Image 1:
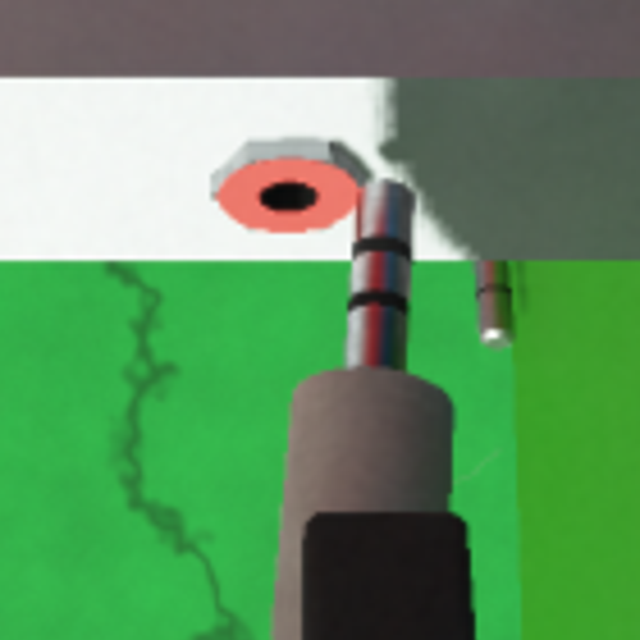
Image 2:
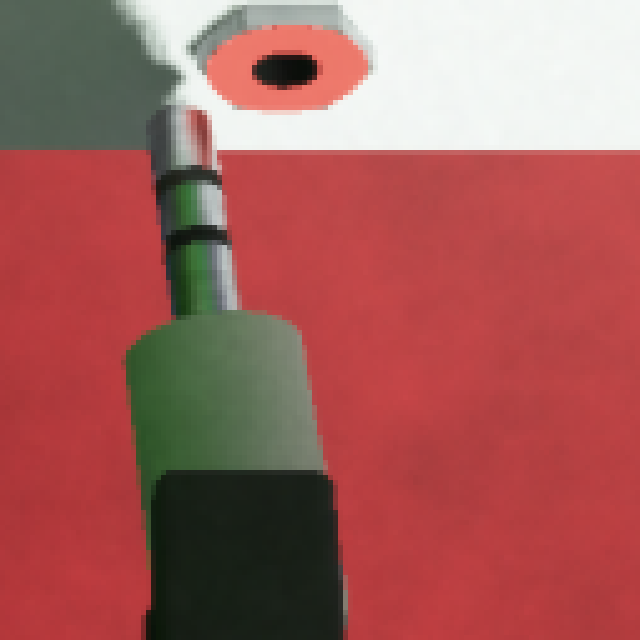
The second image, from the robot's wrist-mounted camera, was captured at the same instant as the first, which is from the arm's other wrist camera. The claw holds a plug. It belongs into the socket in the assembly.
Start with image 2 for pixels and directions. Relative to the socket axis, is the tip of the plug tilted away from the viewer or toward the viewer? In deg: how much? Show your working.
Tip at (177, 115)
20 mm back along its center line: (229, 464)
If it were straight, that would be at (188, 465)
The difference has a component of 2.2 px away from the viewer
At about 8.39 px/mm, that's 2.2 / 8.39 = 0.3 mm
Its back end leans asin(0.3 / 20) = 1° that way, so its tip points toward the viewer
Answer: Toward, 1°

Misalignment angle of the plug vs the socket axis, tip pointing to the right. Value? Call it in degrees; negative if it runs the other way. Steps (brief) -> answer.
Tip at (177, 115)
20 mm back along its center line: (229, 464)
If it were straight, that would be at (188, 465)
The difference has a component of 40.9 px to the right
At about 20.64 px/mm, that's 40.9 / 20.64 = 2.0 mm
Its back end leans asin(2.0 / 20) = 6° that way, so its tip points to the left
Answer: -6

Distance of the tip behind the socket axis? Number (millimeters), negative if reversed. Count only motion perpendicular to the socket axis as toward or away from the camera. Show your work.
Image 2: tip at (177, 115), socket at (286, 69)
Image 1: tip at (386, 190), socket at (288, 196)
Let g be the gap along the axis, d the offset away from image 2's camera, and s the offset to the right in image 2
s ≈ -5.9 mm
In image 2 it looks 2.1 mm out along the axis: 0.84 g + 0.54 d + 0.02 s = 2.1
In image 1 it looks -0.3 mm out along the axis: 0.85 g - 0.52 d + 0.03 s = -0.3
Solving: g = 1.2 mm, d = 2.2 mm
Answer: +2.2
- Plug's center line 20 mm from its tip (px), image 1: (366, 507)
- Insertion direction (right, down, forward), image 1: [0.00, -0.79, 0.62]
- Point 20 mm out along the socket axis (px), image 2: (310, 419)
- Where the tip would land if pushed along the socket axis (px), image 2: (176, 96)
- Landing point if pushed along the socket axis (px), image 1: (385, 172)

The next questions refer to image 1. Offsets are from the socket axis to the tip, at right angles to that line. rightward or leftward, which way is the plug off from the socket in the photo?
rightward

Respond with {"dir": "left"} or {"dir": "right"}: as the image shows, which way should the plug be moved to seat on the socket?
{"dir": "left"}
